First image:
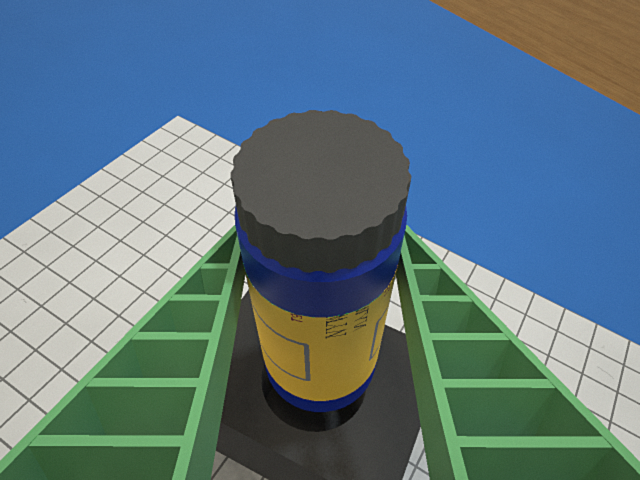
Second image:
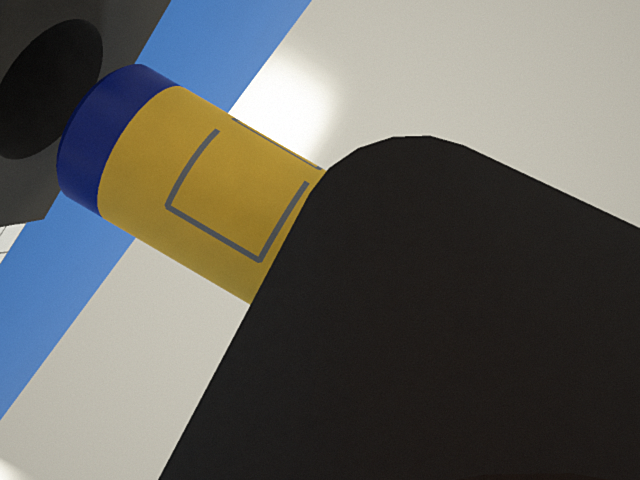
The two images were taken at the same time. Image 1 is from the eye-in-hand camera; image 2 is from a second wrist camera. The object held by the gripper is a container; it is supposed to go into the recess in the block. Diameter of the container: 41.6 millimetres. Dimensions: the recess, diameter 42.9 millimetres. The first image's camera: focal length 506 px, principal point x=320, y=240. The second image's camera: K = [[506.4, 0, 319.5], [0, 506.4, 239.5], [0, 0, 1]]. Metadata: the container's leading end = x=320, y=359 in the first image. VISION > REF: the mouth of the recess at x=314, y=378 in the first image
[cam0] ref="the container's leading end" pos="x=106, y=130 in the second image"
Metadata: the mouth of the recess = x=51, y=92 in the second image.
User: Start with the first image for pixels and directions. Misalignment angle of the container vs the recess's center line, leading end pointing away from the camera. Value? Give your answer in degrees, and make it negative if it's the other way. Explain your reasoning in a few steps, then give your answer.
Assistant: Leading end at x=320, y=359
50 mm back along its center line: x=320, y=290
If it were straight, that would be at x=334, y=283
The difference has a component of 9.0 px toward the camera
At about 2.71 px/mm, that's 9.0 / 2.71 = 3.3 mm
Its rear end leans asin(3.3 / 50) = 4° that way, so its leading end points away from the camera
=> 4
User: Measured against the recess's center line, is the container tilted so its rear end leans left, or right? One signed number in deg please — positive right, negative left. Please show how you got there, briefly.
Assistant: Leading end at x=320, y=359
50 mm back along its center line: x=320, y=290
If it were straight, that would be at x=334, y=283
The difference has a component of 12.2 px left
At about 3.3 px/mm, that's 12.2 / 3.3 = 3.7 mm
Its rear end leans asin(3.7 / 50) = 4° that way, so its leading end points right
=> -4
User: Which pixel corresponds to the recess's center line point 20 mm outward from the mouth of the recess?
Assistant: x=318, y=355
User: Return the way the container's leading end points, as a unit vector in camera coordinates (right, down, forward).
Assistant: [0.00, 0.60, 0.80]
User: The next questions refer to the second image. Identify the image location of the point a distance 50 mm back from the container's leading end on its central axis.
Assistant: x=263, y=222
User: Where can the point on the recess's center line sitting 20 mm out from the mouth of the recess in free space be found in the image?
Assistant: x=116, y=133
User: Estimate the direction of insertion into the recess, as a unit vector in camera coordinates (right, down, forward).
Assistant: [-0.84, -0.54, -0.08]
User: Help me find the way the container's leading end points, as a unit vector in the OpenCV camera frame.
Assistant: [-0.86, -0.51, 0.01]
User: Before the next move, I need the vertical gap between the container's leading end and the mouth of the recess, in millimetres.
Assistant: 17.1 mm
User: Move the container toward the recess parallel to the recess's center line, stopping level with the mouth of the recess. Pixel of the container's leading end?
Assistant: x=51, y=95
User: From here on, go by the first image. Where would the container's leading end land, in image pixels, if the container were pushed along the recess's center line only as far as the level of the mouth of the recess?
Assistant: x=316, y=378
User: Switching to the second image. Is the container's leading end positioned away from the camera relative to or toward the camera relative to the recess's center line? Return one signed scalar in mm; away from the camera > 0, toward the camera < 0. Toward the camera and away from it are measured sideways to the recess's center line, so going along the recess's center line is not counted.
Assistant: 0.7
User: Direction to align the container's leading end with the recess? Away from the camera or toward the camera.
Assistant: Toward
